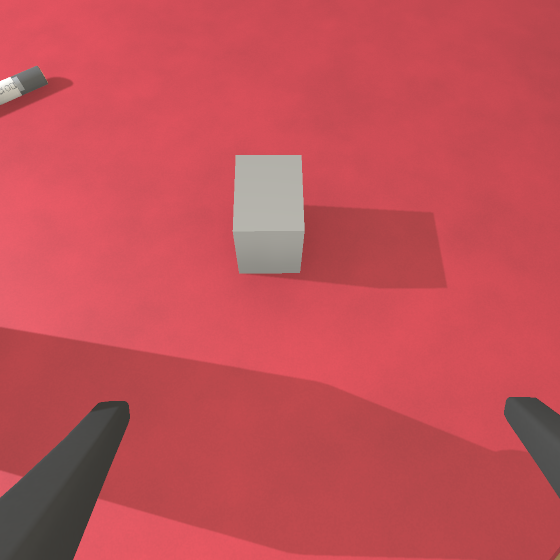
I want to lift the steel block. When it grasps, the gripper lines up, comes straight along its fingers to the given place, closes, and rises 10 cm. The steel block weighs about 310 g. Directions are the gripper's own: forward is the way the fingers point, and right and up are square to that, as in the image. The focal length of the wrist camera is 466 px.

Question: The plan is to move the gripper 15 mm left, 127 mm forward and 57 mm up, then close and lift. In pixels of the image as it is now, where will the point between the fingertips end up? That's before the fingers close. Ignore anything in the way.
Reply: (261, 130)

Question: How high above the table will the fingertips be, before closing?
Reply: 37 mm

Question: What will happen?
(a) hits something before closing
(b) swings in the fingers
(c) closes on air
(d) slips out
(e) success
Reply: c
